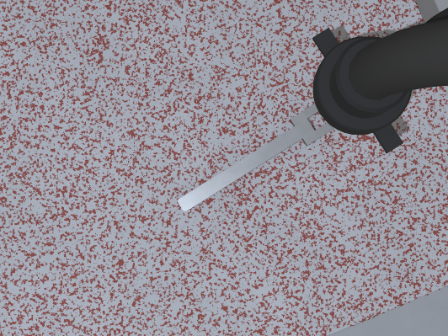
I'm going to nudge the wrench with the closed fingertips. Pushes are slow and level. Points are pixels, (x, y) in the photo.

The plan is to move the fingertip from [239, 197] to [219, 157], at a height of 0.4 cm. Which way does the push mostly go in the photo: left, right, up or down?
up

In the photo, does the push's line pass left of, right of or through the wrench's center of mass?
Left of it

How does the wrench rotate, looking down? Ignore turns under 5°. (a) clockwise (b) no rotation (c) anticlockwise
a
